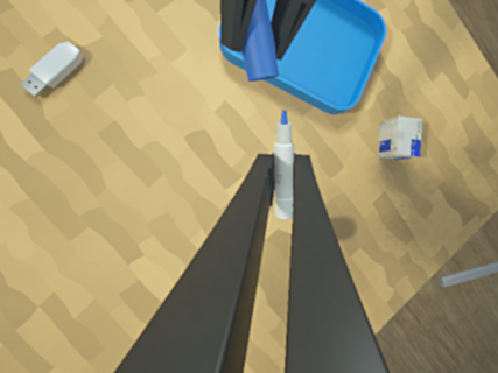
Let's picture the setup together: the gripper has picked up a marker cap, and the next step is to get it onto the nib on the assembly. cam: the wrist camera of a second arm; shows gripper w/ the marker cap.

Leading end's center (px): (264,78)
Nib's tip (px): (284,110)
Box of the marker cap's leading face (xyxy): [248, 75, 279, 81]
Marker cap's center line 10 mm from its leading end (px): (257,48)
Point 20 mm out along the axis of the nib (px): (283,54)
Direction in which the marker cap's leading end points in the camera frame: [0.18, 0.95, 0.25]
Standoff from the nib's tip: 12.2 mm
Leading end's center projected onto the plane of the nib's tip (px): (264,113)
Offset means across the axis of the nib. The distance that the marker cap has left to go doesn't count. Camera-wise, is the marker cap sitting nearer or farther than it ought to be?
nearer
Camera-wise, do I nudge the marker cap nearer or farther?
farther
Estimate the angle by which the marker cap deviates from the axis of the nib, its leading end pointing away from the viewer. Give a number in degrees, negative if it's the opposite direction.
-10
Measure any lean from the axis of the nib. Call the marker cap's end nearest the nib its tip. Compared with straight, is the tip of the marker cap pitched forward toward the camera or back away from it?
The tip is pitched forward toward the camera.
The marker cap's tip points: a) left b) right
b
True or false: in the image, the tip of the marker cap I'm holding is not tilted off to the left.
True
